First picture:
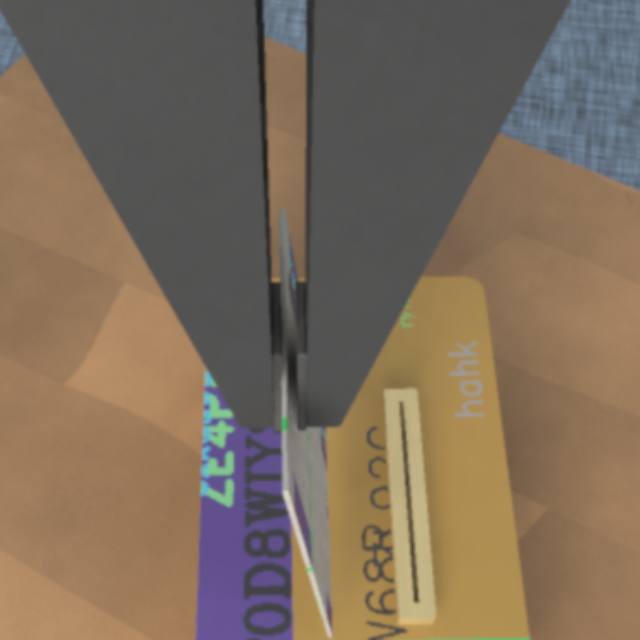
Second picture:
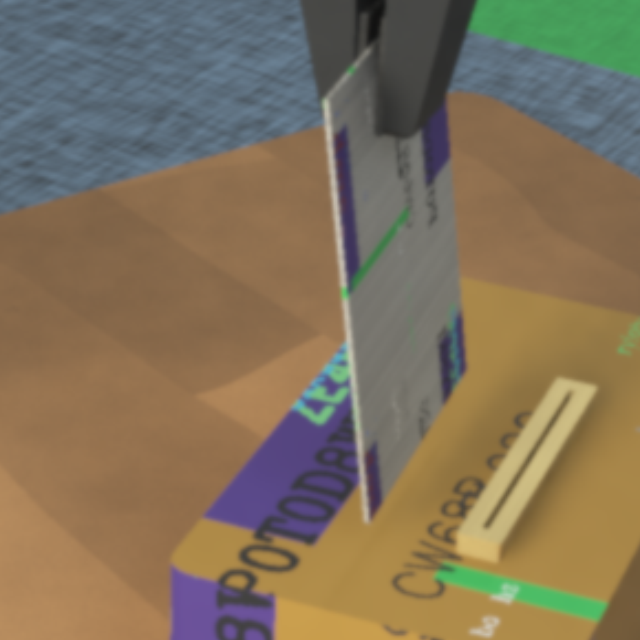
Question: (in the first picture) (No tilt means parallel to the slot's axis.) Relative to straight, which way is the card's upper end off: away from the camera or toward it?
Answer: Its upper end is off toward the camera.
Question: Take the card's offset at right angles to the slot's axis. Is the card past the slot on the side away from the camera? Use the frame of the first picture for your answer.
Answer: No
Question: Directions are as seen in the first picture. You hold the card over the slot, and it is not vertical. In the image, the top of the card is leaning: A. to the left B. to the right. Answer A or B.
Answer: A
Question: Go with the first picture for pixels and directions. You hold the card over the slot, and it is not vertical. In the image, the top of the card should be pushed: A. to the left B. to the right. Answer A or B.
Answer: B
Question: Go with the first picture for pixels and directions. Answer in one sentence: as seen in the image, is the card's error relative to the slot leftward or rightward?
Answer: Its error is leftward.
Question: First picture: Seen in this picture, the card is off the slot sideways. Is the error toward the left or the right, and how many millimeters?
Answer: Toward the left, 18.4 mm
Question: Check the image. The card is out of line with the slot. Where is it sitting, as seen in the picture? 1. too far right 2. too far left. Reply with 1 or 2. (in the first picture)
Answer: 2
